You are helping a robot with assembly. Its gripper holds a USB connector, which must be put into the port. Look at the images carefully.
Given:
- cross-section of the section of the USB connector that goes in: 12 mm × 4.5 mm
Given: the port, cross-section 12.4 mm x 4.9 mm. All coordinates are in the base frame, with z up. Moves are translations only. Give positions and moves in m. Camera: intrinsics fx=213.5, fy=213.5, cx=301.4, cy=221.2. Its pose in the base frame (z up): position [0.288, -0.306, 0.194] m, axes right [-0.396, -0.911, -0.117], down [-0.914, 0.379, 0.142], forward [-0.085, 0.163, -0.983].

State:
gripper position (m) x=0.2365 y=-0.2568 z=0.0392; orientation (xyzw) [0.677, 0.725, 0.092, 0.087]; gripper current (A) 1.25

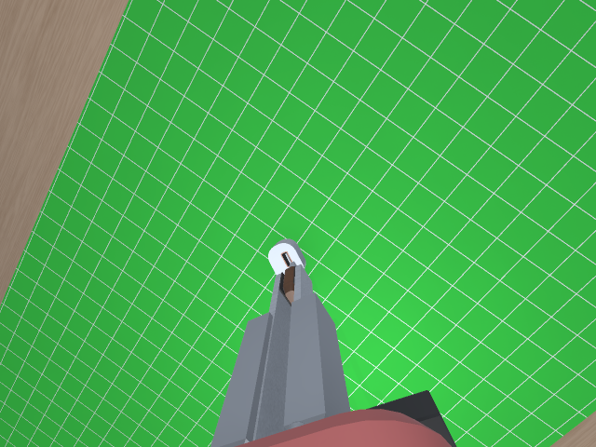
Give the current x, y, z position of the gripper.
x=0.2365 y=-0.2568 z=0.0392
